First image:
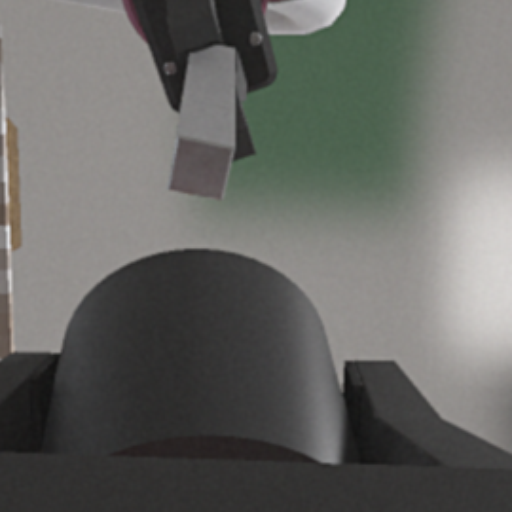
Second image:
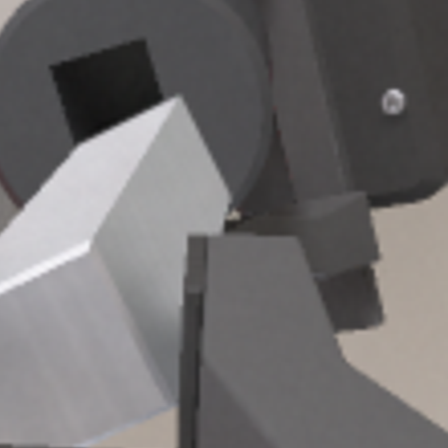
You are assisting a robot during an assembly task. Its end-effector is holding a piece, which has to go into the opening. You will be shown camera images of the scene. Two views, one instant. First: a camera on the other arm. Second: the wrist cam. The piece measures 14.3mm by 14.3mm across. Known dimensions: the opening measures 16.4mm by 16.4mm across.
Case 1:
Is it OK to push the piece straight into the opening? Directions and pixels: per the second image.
No. Swing the piece's tail end 3.1 degrees toward the bottom of the picture, pivoting on its tip. Twist it 10.2 degrees clockwise, as seen from its tail end. Shift the piece 11.2 mm to the left and 2.8 mm toward the bottom of the picture. Then slide it straight in.
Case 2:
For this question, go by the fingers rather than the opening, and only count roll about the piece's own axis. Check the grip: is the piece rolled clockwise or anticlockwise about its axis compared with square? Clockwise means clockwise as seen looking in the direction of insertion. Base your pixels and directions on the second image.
Anticlockwise
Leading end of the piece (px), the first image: (200, 169)
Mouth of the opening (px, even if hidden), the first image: (212, 365)
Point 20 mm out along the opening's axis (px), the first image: (208, 308)
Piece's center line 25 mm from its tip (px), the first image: (203, 133)
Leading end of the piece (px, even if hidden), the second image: (155, 170)
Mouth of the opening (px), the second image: (111, 99)
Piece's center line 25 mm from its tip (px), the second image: (135, 206)
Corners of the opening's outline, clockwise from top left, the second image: (49, 65), (144, 37), (173, 132), (79, 160)
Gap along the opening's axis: 64.5 mm
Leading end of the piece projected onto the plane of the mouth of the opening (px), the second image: (179, 83)
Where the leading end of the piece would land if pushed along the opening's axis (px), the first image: (209, 314)
